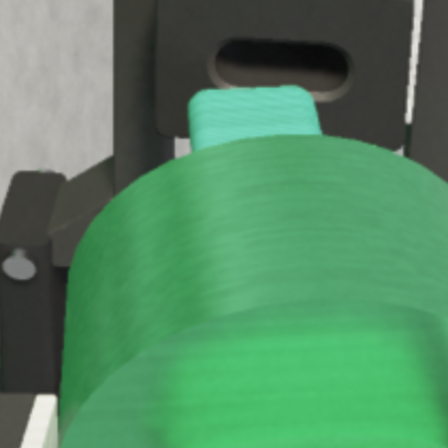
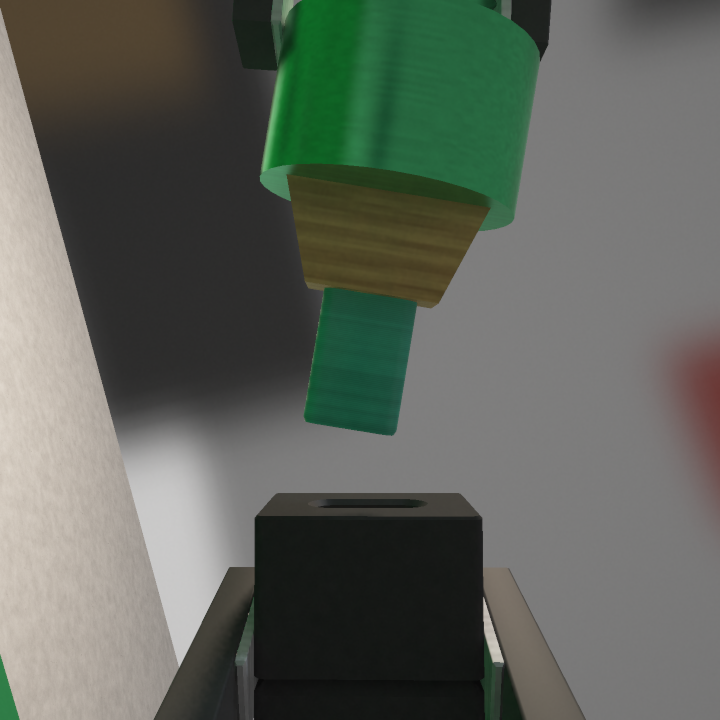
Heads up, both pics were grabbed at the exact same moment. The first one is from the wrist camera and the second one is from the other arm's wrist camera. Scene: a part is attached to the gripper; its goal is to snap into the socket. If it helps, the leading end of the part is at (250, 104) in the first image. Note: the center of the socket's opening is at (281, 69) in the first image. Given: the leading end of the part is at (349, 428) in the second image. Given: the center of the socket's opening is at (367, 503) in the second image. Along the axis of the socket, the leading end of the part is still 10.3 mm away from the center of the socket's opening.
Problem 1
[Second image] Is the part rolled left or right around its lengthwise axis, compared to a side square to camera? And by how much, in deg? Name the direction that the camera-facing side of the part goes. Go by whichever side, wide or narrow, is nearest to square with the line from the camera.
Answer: Right, 1°
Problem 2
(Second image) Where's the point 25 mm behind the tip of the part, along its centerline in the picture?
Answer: (378, 250)
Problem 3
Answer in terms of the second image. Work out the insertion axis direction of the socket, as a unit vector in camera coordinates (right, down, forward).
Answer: [0.00, 1.00, -0.04]
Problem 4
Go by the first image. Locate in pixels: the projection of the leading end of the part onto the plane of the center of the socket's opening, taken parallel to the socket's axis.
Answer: (258, 62)
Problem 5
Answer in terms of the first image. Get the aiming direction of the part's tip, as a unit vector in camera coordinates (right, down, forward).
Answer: [-0.09, -0.41, 0.91]
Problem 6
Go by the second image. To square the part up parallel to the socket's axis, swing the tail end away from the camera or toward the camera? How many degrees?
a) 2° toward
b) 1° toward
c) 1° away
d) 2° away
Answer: d
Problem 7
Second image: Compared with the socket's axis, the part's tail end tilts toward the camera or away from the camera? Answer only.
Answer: Toward
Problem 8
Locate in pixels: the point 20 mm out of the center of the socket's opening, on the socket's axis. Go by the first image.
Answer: (267, 156)
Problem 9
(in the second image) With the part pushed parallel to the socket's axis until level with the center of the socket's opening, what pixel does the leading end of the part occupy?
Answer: (349, 502)
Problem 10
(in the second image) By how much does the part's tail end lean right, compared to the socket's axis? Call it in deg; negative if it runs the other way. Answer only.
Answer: 10
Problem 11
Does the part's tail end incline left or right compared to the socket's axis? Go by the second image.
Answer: Right
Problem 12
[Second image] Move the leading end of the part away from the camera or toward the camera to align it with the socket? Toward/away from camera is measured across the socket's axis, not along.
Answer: Toward
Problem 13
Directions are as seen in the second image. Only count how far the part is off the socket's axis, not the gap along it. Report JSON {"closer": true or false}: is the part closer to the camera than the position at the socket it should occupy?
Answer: {"closer": false}
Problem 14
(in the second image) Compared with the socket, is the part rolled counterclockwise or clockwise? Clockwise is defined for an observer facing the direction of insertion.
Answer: Counterclockwise
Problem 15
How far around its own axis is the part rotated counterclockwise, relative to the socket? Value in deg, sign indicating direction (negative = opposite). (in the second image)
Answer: 2
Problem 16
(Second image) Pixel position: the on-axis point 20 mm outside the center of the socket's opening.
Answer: (367, 357)
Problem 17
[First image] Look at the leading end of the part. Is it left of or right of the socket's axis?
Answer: Left
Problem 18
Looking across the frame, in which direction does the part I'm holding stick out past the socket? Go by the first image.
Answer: To the left.
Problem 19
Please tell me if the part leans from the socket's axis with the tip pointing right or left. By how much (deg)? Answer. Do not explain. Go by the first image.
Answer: Left, 10°
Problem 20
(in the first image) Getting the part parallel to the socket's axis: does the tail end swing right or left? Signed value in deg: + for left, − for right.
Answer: 10
